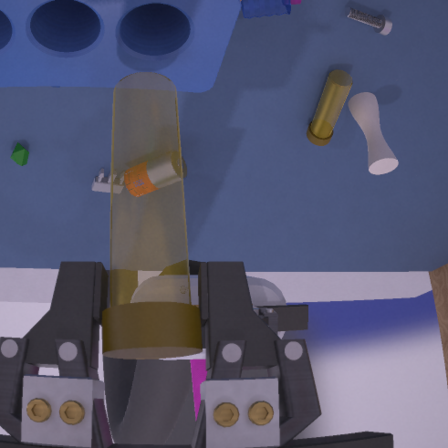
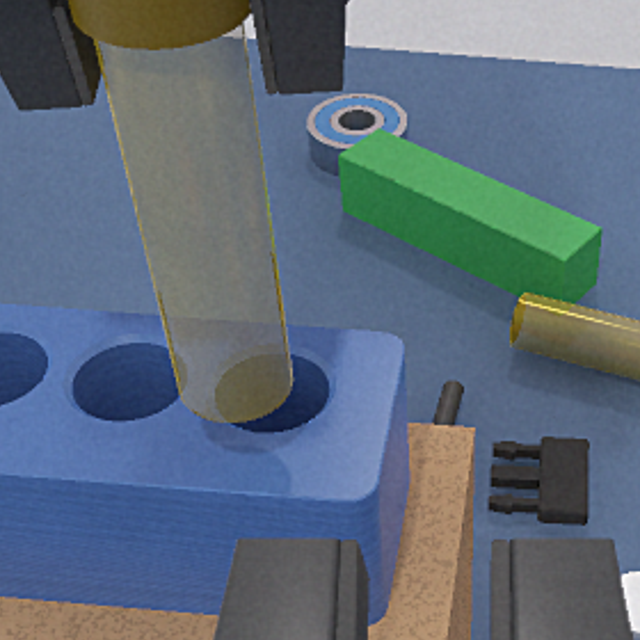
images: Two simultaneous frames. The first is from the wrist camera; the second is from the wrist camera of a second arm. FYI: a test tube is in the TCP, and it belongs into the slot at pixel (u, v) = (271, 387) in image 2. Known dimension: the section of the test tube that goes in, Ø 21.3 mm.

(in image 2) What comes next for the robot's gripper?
Shift the test tube 7 mm to the right and 13 mm away from the viewer. Then push it straight in.
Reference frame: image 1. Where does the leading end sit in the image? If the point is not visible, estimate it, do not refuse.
(145, 91)
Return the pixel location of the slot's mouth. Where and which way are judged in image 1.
(155, 33)
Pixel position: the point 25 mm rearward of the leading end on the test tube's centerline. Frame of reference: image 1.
(146, 152)
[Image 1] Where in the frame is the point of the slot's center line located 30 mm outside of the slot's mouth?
(157, 99)
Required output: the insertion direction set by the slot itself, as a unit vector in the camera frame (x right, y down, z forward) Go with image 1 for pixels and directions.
[-0.05, -0.93, 0.36]
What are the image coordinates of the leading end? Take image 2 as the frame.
(236, 386)
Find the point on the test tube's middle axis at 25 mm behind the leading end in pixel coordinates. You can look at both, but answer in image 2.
(217, 281)
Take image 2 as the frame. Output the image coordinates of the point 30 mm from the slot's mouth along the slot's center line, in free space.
(252, 270)
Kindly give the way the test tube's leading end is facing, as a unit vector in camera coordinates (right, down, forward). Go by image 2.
[-0.02, 0.65, 0.76]
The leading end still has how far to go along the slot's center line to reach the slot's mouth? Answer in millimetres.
14 mm
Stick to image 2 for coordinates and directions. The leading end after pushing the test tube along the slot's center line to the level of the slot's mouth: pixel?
(246, 437)
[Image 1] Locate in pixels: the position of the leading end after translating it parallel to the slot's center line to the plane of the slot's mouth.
(144, 63)
